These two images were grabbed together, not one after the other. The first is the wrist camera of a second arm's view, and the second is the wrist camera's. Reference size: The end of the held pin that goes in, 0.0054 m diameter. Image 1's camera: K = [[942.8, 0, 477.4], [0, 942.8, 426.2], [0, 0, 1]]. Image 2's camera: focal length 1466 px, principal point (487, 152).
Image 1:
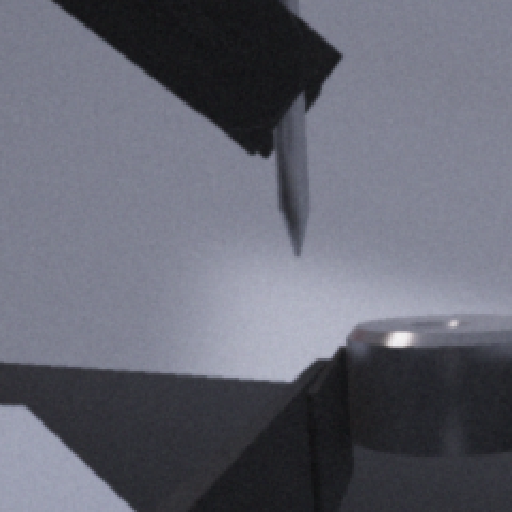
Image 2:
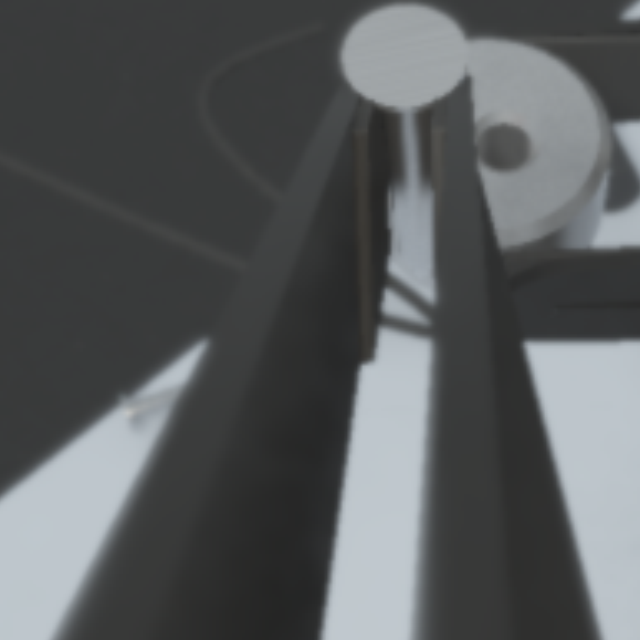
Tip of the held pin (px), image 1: (297, 257)
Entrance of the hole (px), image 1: (438, 324)
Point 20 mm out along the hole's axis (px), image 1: (434, 195)
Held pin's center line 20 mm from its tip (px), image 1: (290, 135)
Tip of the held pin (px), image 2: (421, 275)
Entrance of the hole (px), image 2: (504, 141)
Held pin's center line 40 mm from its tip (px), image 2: (407, 86)
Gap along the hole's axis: 10.7 mm
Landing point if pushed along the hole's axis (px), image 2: (424, 314)
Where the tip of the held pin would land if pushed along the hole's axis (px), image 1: (301, 319)
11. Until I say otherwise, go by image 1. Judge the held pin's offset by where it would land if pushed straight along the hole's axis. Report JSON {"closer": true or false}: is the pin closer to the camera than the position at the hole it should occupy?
{"closer": false}
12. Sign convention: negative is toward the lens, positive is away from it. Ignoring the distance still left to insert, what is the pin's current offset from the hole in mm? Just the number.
16.2
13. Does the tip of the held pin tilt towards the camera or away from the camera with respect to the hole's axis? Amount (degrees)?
0.0 degrees
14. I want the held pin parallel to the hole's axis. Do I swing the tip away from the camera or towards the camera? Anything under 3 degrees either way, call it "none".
none
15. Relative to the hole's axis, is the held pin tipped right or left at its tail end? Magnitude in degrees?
0.0 degrees
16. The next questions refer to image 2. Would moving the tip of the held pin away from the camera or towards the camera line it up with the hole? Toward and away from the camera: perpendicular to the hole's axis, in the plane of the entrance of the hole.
Away
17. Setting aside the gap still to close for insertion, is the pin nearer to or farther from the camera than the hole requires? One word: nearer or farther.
nearer
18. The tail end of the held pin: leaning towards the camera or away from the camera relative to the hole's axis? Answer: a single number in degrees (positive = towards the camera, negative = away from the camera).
0.0
